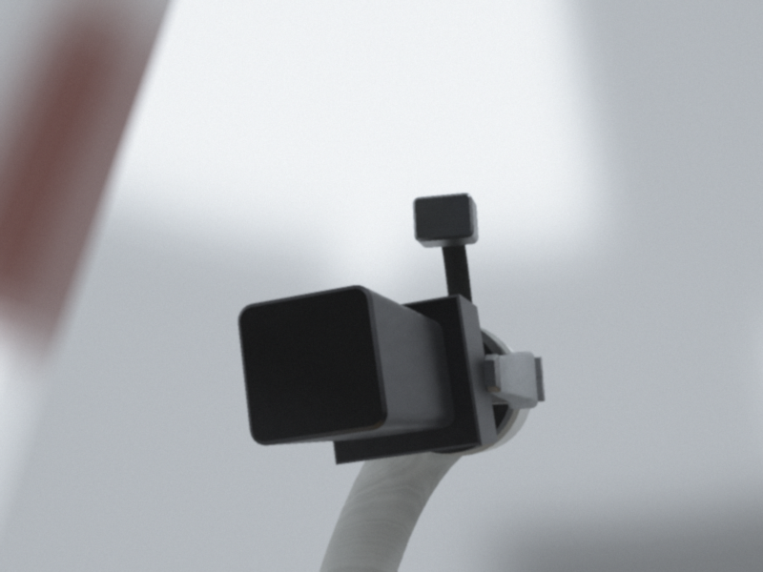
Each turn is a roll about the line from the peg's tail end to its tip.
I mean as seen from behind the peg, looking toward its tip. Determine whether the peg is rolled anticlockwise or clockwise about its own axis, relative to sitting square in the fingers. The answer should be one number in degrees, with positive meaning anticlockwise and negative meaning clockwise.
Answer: -5

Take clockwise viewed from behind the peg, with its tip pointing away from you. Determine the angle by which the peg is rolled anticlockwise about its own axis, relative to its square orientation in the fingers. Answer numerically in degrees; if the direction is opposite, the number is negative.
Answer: -5
